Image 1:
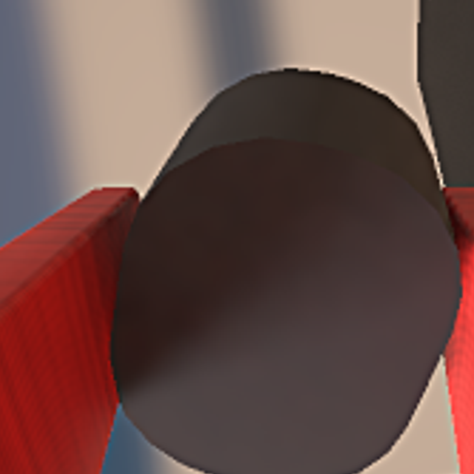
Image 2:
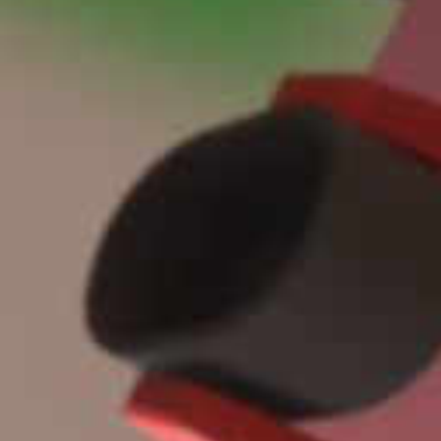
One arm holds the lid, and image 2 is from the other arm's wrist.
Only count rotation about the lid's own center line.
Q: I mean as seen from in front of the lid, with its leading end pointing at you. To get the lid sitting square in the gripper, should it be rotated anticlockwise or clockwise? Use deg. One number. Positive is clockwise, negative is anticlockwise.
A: 16.3
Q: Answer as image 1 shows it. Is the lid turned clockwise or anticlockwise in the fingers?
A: Clockwise
